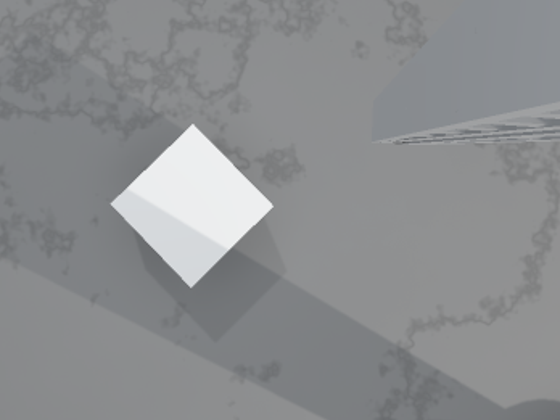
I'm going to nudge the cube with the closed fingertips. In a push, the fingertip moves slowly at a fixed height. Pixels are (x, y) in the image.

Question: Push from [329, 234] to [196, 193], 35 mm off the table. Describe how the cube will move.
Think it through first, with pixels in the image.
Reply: In the image, it goes mostly left.
The center of mass is at [191, 203].
The push's line passes above the center of mass.
Pushing left, above the center of mass, turns it counterclockwise.
Answer: It slides, and turns counterclockwise by about 30° (seen from above).
